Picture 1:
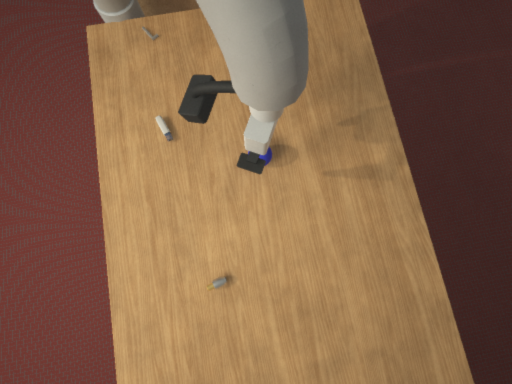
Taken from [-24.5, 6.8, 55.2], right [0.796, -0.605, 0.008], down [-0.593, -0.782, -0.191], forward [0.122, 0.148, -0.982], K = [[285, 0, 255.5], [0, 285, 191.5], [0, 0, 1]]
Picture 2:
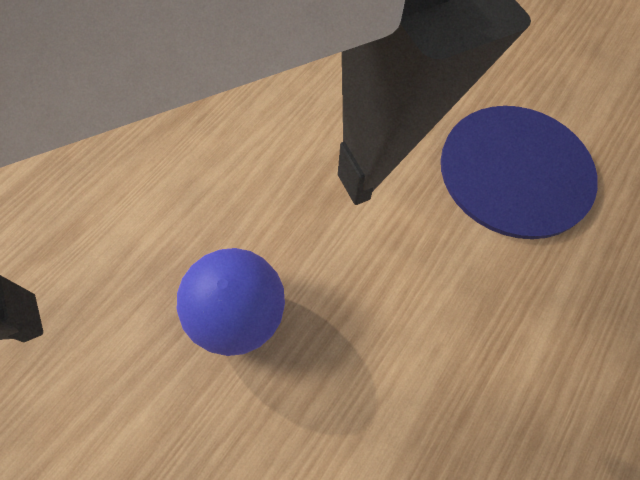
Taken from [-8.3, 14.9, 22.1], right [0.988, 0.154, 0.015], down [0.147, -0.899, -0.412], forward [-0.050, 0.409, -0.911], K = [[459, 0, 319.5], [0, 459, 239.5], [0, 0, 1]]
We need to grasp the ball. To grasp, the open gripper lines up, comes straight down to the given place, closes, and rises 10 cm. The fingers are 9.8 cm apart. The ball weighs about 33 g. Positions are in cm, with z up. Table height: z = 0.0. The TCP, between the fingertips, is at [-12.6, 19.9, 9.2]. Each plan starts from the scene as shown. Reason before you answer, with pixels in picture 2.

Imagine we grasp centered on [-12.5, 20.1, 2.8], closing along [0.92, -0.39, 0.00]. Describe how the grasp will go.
Open fingertips: [150, 246] and [334, 361]
Their height above the table: 2.8 cm
Way in: clear.
The fingers overlap it by 1.9 cm from their tips.
Width at the pads: 4.5 cm
Once gripped, the pads press on it about 10° from head-on.
Weight: about 33 g
Center of mass: [231, 301], 0.1 cm horizontally from the middle of where it's gripped
The pads can hold that.
Answer: It's held firmly, and lifts cleanly.

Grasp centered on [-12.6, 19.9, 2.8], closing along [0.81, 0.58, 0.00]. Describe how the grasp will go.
Open fingertips: [123, 355] and [334, 258]
Their height above the table: 2.8 cm
Way in: clear.
The fingers overlap it by 1.9 cm from their tips.
Width at the pads: 4.4 cm
Once gripped, the pads press on it about 10° from head-on.
Weight: about 33 g
Center of mass: [231, 301], 0.3 cm horizontally from the middle of where it's gripped
The pads can hold that.
Answer: It's held firmly, and lifts cleanly.

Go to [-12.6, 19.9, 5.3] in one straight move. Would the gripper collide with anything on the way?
Path of the gripper's tip: [202, 247] to [224, 287]
Height above the table: 9.2 cm to 5.3 cm
Nothing is in the way.
Answer: No
